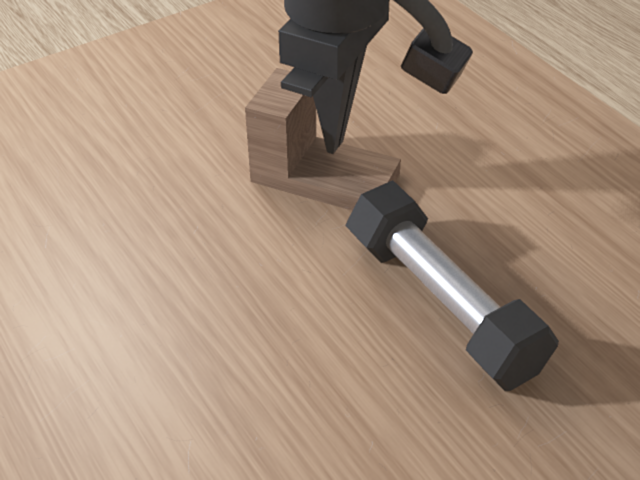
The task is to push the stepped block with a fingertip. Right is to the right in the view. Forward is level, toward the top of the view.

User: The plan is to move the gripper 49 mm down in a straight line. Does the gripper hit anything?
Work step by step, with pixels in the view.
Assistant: Path of the gripper's tip: [335, 148] to [334, 198]
Height above the table: 33 mm to -16 mm
After 19 mm, a finger hits the stepped block at [336, 169].
Answer: Yes.
